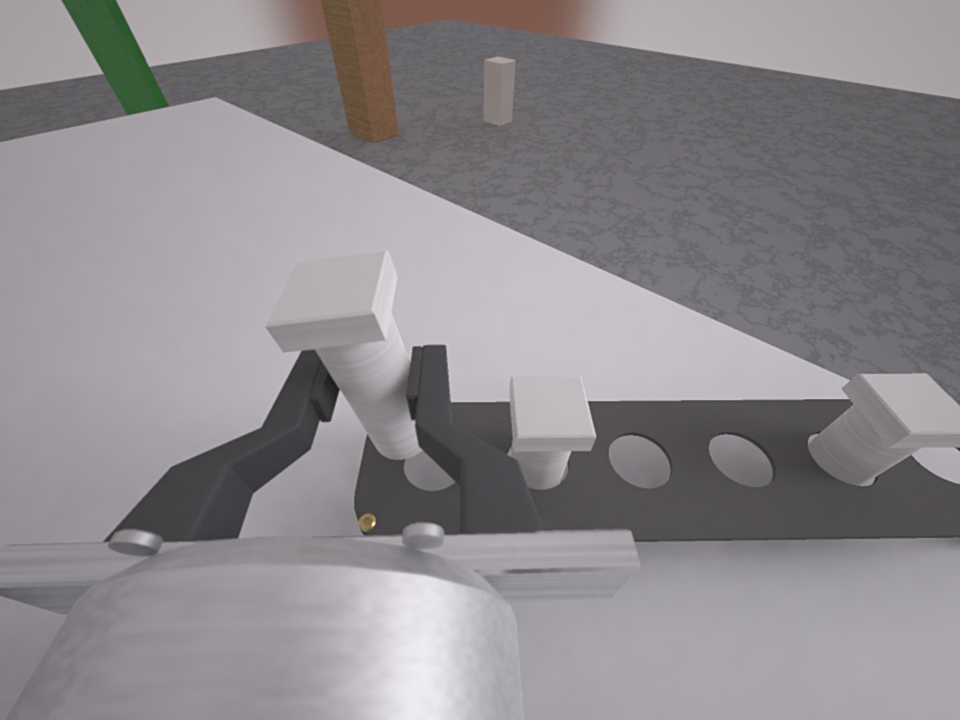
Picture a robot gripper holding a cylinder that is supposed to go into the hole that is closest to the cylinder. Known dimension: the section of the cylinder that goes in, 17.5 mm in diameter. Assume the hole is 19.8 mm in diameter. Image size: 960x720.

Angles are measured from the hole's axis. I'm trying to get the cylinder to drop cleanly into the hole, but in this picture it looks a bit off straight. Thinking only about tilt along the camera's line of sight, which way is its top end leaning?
Away from the camera
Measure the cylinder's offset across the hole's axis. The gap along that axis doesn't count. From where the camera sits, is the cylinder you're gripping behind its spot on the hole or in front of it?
Behind
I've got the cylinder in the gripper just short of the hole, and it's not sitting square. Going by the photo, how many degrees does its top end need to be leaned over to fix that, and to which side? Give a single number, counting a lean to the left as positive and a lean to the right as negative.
-7°
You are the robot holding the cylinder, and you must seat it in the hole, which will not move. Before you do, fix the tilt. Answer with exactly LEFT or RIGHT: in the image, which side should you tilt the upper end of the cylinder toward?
RIGHT
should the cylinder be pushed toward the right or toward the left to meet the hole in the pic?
toward the right
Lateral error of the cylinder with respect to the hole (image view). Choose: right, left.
Left
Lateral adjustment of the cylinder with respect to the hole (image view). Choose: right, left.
Right
